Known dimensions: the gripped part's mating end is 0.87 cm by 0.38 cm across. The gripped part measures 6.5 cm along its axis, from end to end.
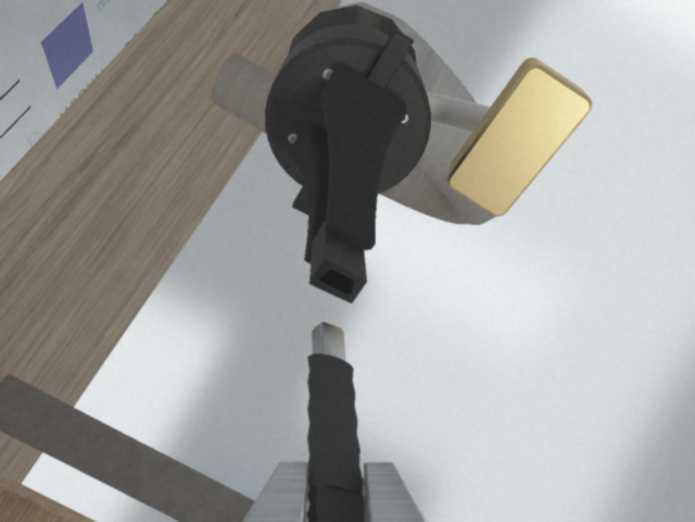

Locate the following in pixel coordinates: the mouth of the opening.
[338, 282]

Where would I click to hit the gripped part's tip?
[329, 328]

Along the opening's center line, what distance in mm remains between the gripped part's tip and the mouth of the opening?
12 mm

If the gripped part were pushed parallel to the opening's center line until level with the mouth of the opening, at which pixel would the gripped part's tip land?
[329, 303]

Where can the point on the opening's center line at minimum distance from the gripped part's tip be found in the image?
[338, 307]

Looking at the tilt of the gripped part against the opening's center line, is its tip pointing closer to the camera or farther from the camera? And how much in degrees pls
Closer, 8°

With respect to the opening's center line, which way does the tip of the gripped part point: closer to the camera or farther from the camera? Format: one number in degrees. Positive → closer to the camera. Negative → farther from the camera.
8

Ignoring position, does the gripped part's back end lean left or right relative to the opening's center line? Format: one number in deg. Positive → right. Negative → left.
2

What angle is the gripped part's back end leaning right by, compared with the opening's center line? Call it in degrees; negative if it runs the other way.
2

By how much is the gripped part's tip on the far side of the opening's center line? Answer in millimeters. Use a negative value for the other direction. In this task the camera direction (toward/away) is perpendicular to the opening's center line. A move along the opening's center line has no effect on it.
7

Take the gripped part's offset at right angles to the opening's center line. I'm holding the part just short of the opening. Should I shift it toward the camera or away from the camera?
I should shift it toward the camera.
